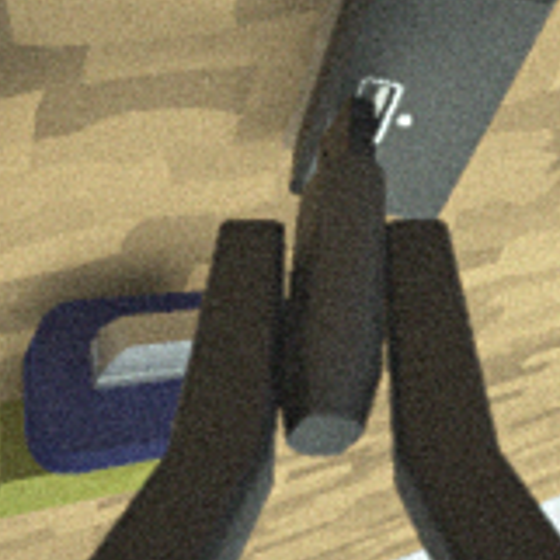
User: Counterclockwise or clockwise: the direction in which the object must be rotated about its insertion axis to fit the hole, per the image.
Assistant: counterclockwise

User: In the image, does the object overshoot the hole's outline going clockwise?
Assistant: Yes.

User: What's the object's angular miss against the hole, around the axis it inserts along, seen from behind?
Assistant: 10 degrees clockwise

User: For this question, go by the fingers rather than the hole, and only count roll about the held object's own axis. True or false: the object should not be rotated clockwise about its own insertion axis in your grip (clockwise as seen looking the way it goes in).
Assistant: True

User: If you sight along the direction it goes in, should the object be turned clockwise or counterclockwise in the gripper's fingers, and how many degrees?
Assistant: Counterclockwise, 24 degrees

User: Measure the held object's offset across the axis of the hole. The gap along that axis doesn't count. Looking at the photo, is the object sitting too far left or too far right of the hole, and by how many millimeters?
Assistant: Too far left, 4 mm

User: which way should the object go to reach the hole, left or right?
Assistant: right

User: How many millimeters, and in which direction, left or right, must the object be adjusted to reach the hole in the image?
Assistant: 4 mm, right
